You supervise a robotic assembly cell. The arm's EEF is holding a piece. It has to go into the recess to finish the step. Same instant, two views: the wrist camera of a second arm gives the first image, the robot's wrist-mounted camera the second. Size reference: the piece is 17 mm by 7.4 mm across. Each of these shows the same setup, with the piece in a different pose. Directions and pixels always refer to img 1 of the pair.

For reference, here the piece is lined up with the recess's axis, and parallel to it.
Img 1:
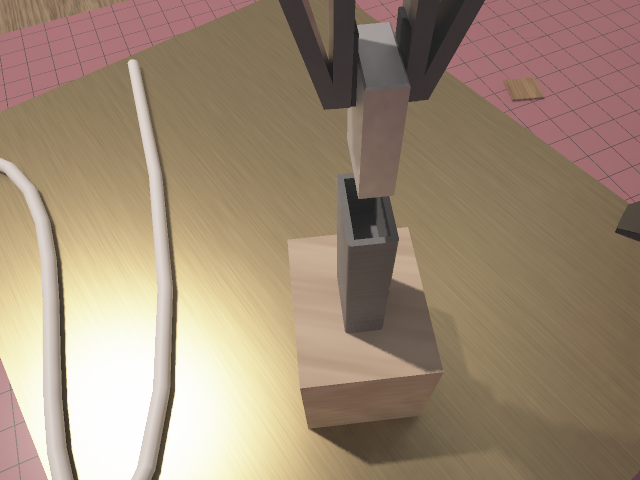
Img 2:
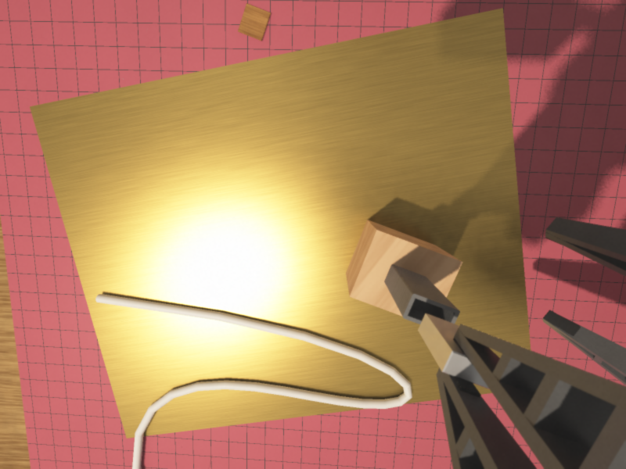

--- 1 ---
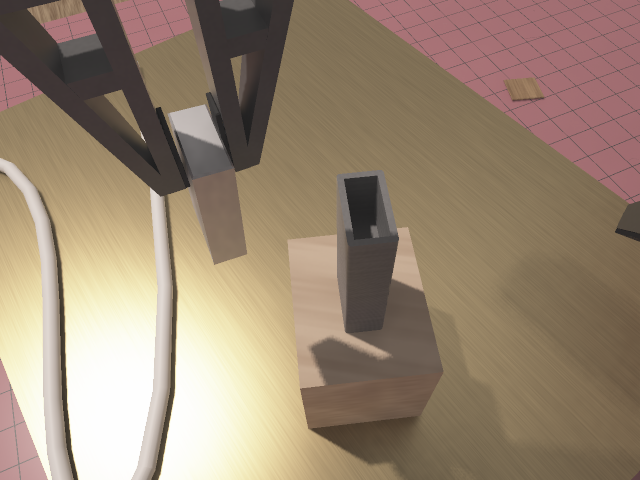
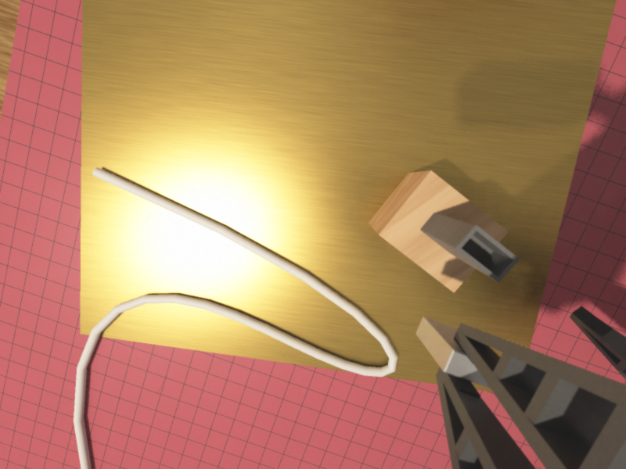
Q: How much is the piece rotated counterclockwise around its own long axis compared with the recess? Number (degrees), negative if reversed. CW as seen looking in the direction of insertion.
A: 17

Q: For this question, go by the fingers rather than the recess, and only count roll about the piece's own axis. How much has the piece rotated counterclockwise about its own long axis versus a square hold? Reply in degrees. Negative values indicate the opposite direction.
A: 0

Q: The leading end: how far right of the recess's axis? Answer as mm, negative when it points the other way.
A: -34.1

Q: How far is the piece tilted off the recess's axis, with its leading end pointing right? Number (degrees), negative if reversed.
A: -4
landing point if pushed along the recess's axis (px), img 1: [222, 238]

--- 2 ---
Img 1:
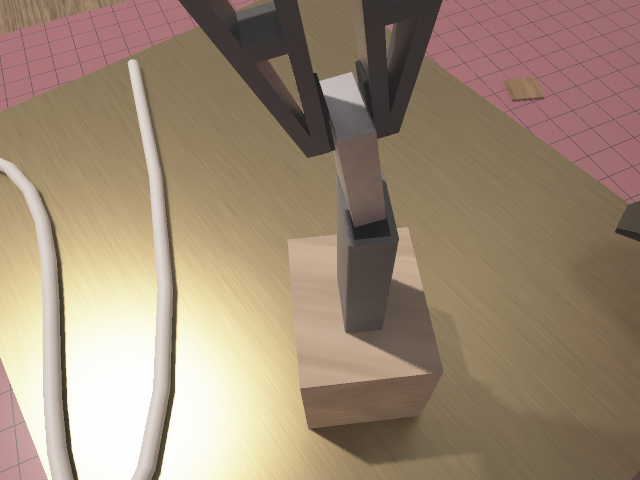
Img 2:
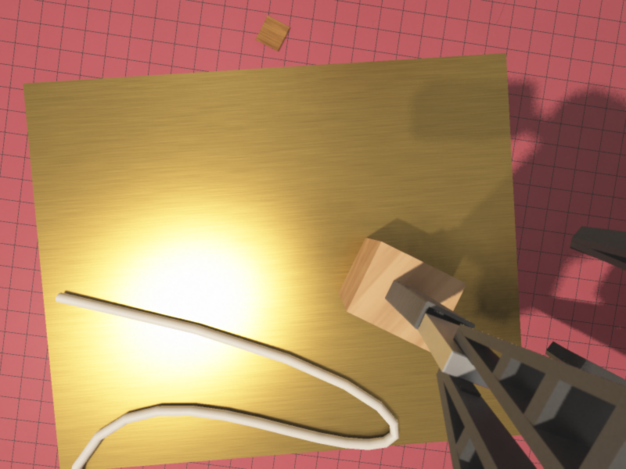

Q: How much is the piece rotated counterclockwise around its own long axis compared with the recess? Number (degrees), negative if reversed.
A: 6

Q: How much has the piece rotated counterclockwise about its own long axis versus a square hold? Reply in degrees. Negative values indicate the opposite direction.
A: 0

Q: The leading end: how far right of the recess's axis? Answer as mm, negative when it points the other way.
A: -1.4

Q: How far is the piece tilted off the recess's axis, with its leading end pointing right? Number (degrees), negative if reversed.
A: 8
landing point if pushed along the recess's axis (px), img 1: [360, 201]

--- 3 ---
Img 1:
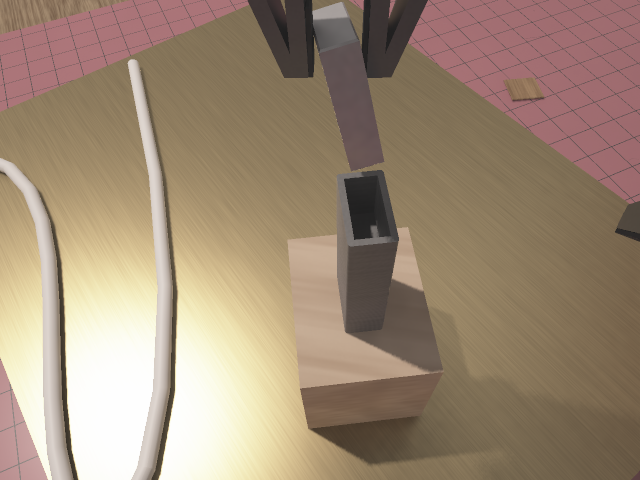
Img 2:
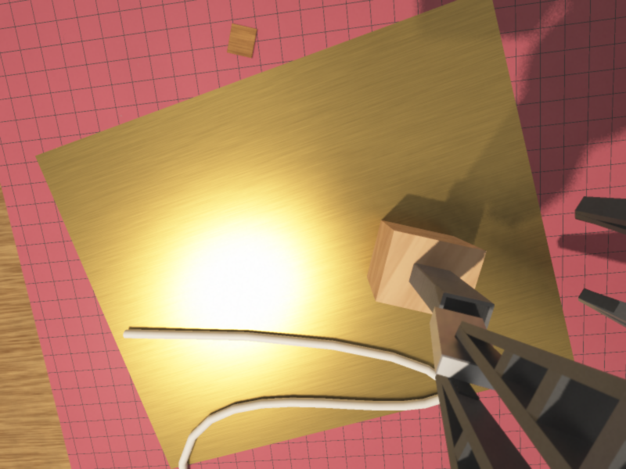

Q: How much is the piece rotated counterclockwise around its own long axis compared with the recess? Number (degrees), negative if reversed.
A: 3

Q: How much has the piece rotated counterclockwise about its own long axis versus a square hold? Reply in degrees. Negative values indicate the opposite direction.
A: 10

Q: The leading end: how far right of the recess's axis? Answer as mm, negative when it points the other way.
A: -2.3

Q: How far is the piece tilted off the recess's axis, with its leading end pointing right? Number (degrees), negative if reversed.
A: 13
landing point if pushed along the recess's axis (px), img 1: [358, 179]

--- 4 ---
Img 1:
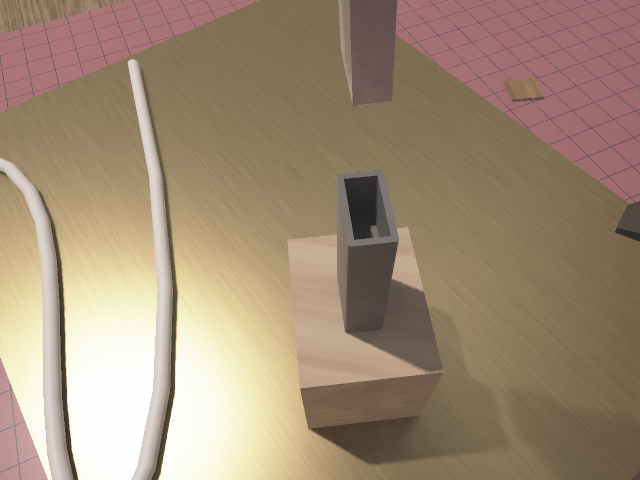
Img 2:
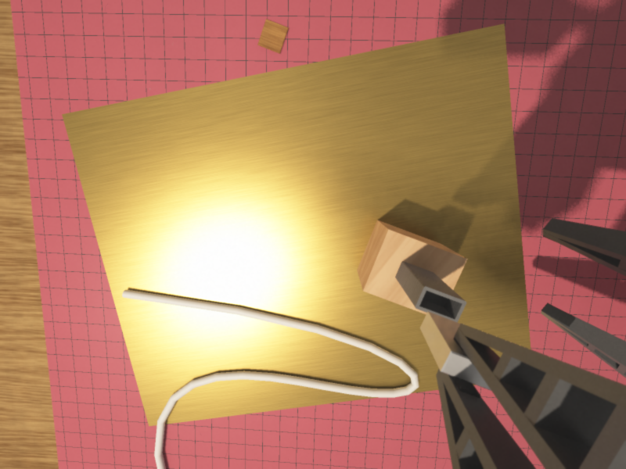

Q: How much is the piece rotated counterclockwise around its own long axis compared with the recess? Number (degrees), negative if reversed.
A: 0

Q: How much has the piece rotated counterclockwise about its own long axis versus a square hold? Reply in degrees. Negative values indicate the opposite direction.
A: 0

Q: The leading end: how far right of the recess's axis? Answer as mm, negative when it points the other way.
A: -2.1

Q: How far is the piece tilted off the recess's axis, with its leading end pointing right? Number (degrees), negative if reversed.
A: 3
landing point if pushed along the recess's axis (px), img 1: [359, 177]

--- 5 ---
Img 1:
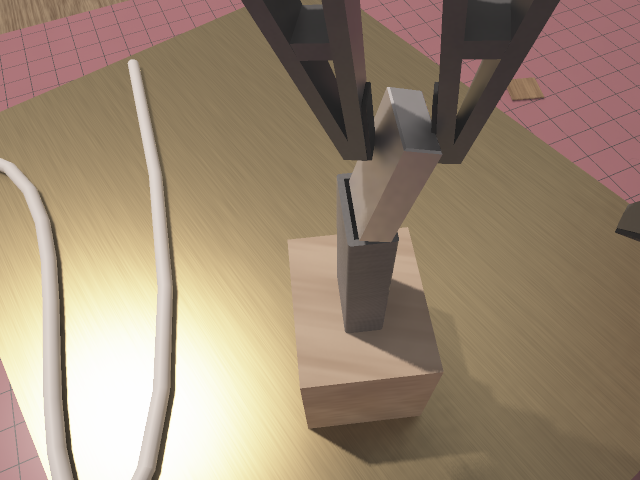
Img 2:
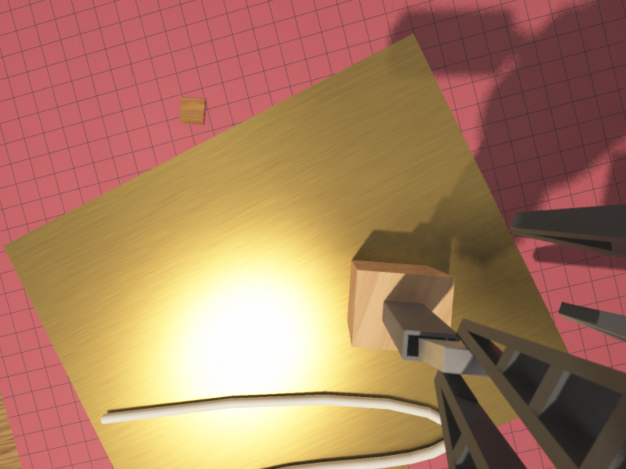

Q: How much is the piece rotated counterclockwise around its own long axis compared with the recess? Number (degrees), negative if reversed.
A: 0

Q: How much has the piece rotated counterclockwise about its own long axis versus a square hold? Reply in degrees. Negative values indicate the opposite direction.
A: 18

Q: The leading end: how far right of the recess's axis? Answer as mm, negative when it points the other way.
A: 0.6

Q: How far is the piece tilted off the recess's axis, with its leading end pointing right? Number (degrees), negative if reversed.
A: -14
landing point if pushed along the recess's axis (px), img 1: [368, 217]
